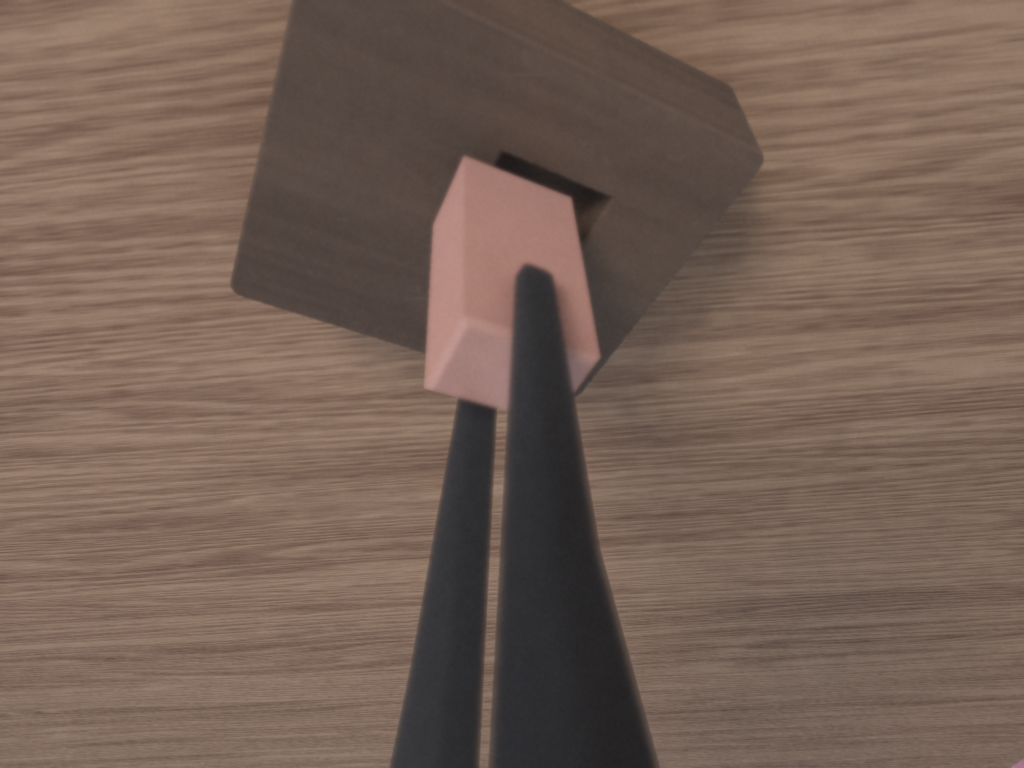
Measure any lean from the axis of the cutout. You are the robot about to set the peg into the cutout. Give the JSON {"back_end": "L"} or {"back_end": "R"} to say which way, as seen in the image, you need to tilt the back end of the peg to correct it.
{"back_end": "L"}
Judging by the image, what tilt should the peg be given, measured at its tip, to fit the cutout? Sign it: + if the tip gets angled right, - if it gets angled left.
2°
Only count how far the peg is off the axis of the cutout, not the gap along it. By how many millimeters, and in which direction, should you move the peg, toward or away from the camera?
3.5 mm away from the camera
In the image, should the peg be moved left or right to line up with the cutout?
Right
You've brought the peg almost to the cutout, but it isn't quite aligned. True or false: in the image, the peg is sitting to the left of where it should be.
True
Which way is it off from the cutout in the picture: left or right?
Left
